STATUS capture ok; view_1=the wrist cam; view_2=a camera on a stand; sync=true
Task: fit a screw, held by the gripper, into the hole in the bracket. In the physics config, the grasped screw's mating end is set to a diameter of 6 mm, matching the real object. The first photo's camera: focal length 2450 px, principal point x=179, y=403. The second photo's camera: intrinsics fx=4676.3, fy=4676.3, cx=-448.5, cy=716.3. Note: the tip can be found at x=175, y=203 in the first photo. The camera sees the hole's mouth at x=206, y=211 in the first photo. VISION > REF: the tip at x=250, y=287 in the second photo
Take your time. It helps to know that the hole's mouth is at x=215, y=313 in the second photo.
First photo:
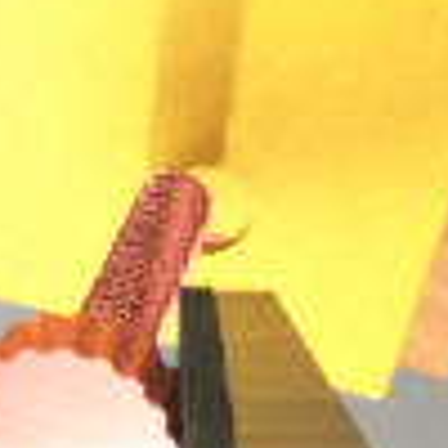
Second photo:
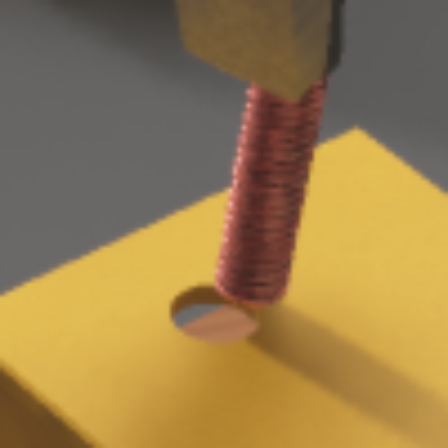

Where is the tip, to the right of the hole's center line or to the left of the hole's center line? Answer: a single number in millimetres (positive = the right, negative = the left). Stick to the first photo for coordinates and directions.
-2.3
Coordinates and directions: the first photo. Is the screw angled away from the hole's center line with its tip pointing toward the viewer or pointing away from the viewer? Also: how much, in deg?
1° toward
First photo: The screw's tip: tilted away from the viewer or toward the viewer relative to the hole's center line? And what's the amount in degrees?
1° toward
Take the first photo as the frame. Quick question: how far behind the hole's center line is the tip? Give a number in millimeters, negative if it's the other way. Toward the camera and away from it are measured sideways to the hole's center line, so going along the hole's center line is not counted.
-1.3
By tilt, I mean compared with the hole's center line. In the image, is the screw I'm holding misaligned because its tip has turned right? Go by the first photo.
Yes
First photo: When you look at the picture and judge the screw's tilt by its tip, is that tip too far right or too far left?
The tip is too far right.
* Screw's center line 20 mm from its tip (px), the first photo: x=117, y=330
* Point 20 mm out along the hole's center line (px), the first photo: x=188, y=338
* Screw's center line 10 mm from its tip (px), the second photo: x=270, y=180
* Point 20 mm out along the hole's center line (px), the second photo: x=236, y=111
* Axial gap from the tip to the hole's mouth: 2.2 mm
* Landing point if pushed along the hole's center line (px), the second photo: x=247, y=308
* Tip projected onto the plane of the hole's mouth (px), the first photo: x=177, y=191
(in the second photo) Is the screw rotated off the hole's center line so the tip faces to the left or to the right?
Left
